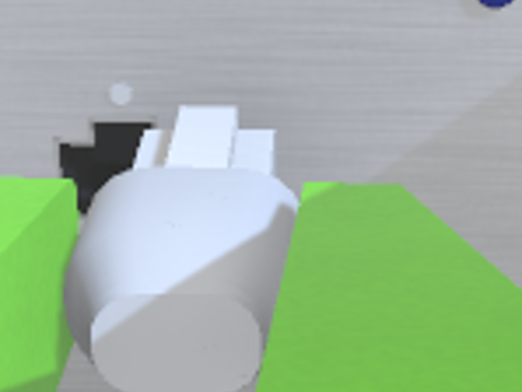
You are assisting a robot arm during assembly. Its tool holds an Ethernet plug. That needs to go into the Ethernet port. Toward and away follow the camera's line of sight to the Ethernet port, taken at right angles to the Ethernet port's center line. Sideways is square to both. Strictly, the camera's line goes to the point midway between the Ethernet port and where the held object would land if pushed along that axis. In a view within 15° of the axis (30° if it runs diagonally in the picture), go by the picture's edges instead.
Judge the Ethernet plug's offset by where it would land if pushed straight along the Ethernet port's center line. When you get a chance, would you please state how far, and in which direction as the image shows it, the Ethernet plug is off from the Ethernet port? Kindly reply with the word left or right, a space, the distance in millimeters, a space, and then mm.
right 6.5 mm

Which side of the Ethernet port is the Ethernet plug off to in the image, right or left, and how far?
Right, 6.5 mm

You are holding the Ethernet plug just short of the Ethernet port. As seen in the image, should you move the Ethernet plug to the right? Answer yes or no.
No

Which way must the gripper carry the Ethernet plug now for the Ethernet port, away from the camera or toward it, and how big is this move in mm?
Away from the camera, 5.9 mm.

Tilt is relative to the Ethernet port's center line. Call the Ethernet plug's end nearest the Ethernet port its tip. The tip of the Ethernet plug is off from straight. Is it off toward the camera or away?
toward

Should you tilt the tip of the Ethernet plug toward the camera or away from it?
away

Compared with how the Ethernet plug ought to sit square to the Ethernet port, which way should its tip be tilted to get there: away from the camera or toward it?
Away from the camera

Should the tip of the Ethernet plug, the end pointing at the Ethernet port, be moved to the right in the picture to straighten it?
Yes
